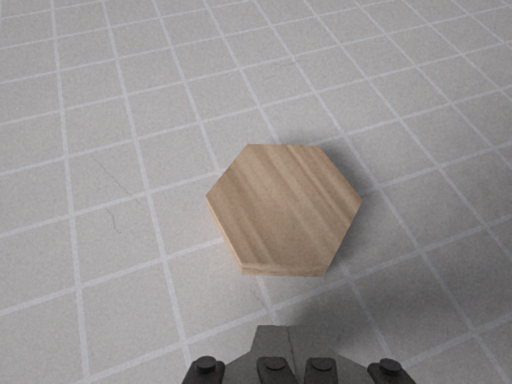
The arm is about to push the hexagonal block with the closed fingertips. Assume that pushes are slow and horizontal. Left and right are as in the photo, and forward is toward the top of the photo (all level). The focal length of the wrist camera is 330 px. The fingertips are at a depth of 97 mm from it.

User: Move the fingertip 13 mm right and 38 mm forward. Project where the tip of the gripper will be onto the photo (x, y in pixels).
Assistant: [317, 233]

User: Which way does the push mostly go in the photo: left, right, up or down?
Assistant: up

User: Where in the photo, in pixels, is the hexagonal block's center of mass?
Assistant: [282, 206]

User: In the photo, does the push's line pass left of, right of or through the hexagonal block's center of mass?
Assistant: Right of it

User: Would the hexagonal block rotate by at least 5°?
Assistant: Yes

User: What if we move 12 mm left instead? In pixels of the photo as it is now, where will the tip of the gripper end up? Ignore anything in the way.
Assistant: [244, 351]

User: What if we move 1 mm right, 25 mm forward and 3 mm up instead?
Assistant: [285, 263]

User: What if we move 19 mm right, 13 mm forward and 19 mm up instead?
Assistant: [360, 289]
